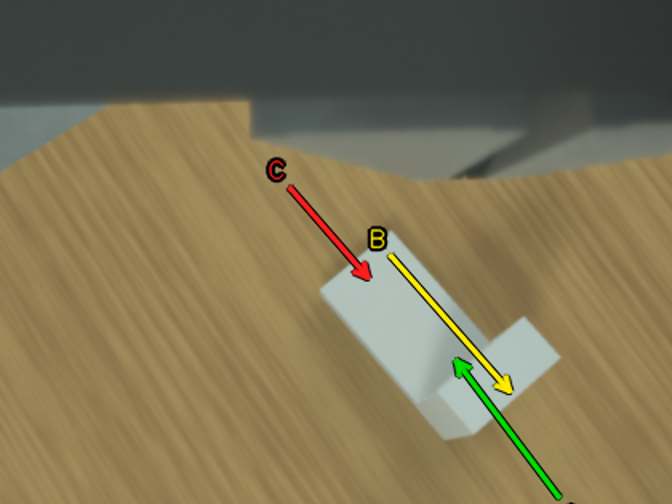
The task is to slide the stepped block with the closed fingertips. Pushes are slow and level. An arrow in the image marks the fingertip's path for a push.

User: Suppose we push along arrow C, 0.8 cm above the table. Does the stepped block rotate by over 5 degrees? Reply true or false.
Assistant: false
